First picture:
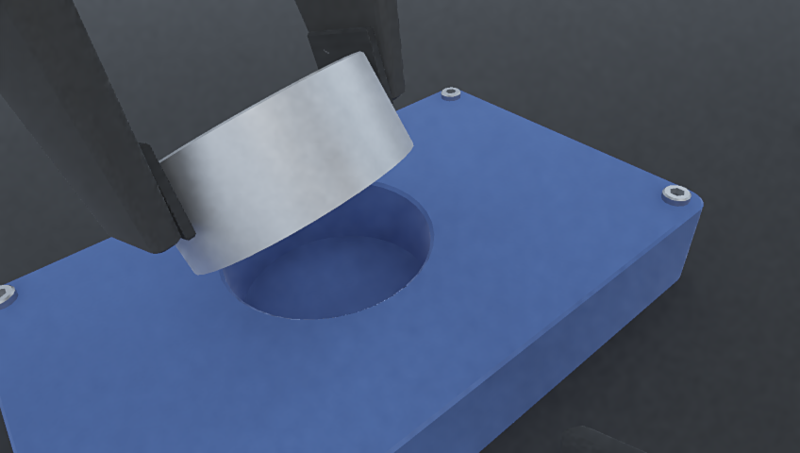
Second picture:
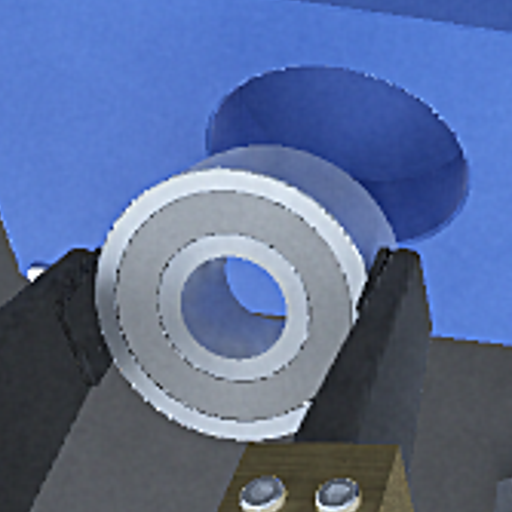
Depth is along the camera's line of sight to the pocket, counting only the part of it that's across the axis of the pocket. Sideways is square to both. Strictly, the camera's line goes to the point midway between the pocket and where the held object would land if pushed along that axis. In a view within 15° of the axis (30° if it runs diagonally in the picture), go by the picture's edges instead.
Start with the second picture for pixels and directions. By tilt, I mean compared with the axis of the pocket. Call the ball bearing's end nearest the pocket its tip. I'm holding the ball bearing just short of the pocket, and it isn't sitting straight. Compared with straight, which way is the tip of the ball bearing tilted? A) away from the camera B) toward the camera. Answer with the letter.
A
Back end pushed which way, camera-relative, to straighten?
Away from the camera.
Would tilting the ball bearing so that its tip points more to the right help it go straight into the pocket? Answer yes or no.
no
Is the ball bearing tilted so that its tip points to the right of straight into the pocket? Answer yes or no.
yes
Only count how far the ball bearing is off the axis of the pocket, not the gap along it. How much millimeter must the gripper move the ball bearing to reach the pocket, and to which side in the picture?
5.3 mm to the right
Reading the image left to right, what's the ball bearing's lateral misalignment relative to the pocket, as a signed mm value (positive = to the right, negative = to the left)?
-5.3 mm
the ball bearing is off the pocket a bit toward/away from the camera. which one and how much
away, 10.6 mm
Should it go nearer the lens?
Yes
